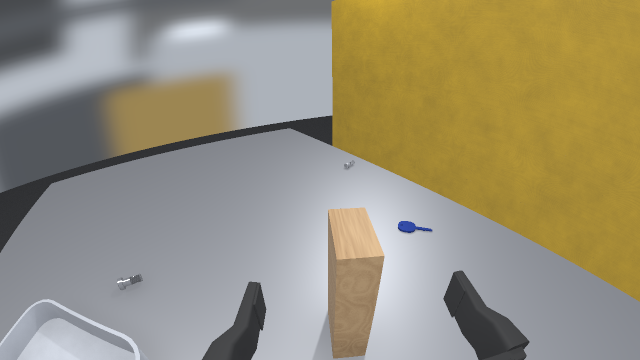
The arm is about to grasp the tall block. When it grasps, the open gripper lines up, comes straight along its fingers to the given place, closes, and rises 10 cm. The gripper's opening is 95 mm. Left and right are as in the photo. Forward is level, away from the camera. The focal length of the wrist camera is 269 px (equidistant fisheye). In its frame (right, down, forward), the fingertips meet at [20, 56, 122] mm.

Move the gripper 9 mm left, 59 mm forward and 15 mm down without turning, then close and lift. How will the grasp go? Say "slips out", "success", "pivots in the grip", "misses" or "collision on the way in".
success

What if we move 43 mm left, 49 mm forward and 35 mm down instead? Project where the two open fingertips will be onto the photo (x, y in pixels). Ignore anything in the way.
[224, 274] and [354, 275]

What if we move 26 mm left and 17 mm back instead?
[205, 318] and [411, 317]

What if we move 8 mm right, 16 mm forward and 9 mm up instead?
[280, 263] and [454, 253]

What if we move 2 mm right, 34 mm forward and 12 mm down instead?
[278, 268] and [427, 261]

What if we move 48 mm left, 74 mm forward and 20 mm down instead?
[223, 238] and [345, 238]

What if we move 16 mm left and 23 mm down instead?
[241, 321] and [410, 316]

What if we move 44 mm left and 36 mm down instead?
[203, 327] and [360, 332]
